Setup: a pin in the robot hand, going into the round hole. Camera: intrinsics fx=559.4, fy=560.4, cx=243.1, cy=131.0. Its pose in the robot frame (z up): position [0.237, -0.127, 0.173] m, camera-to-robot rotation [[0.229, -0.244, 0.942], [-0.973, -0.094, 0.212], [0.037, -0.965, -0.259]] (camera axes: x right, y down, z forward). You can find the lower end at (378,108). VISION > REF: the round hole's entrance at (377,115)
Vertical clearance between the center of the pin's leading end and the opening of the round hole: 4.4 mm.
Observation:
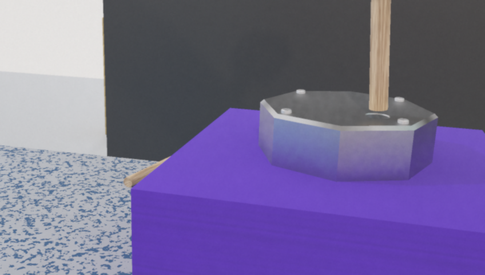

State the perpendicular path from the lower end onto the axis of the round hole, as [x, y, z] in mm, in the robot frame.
[3.1, 0.2, 0.0]
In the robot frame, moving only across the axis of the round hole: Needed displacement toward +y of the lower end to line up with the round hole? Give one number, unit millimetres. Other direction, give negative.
0
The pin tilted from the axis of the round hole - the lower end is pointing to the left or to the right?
right
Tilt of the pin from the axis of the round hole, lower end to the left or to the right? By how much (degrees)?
right, 4°
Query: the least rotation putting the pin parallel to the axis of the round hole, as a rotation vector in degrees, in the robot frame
[4, 3, 0]
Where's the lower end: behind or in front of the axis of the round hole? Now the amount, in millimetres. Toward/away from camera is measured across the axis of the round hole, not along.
Hard to tell from this view: somewhere between 6 mm in front and 4 mm behind. I'd look again from closer, or from another side.
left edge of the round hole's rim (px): (365,114)
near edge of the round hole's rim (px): (376,118)
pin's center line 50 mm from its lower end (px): (380,6)
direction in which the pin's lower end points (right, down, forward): [0.05, 0.95, 0.29]
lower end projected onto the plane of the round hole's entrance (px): (377,117)
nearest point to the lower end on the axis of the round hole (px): (378,107)
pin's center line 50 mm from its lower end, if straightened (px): (388,5)
